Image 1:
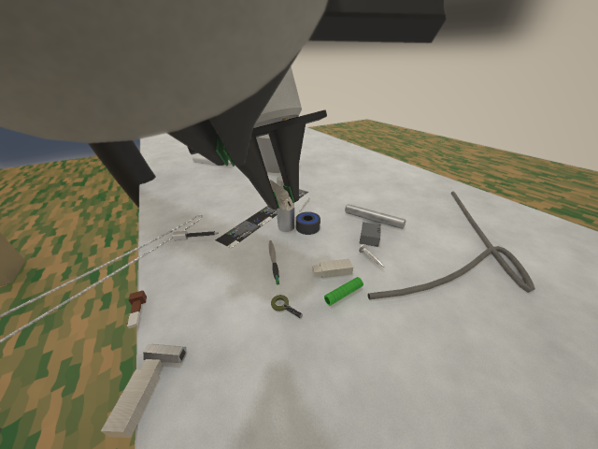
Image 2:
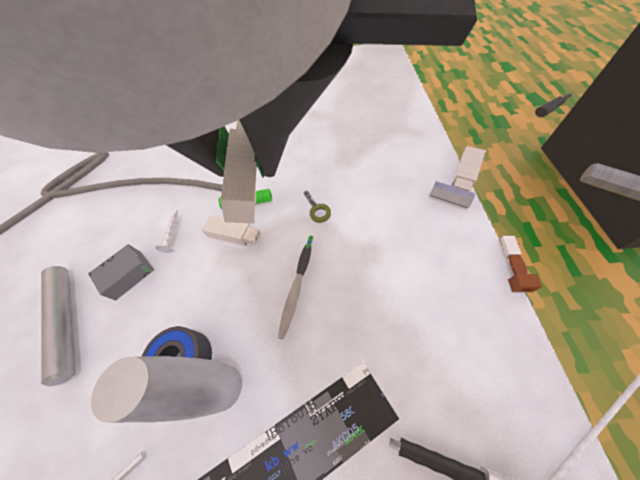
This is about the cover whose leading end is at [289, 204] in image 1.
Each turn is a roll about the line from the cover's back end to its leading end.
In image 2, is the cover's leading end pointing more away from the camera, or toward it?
Away

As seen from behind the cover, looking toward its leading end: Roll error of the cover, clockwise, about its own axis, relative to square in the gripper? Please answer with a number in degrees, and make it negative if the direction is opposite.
13
